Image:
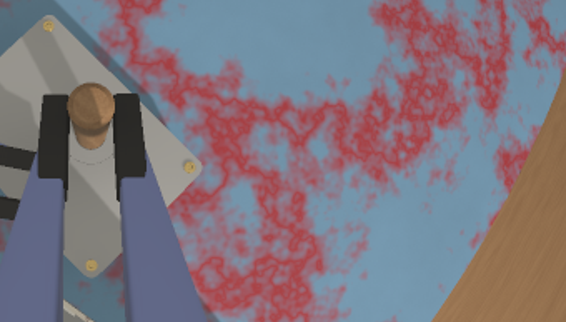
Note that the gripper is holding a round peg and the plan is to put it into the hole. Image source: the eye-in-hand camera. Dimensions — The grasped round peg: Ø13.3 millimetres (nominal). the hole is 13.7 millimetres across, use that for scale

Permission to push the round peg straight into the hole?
Yes. It's lined up and straight, so guide it straight in.
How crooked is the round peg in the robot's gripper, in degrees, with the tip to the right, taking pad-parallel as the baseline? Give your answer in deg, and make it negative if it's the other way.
-0.1
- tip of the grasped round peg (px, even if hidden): (90, 134)
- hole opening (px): (90, 134)
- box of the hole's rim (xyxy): [75, 119, 105, 149]
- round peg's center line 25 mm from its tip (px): (90, 128)
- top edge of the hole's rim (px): (90, 119)
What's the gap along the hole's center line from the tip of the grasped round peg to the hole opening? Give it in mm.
Can't tell exactly when looking along the axis: about 0 to 8 mm. A look from the side would help.
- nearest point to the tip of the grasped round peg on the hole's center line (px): (90, 134)
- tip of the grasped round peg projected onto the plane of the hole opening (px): (90, 134)
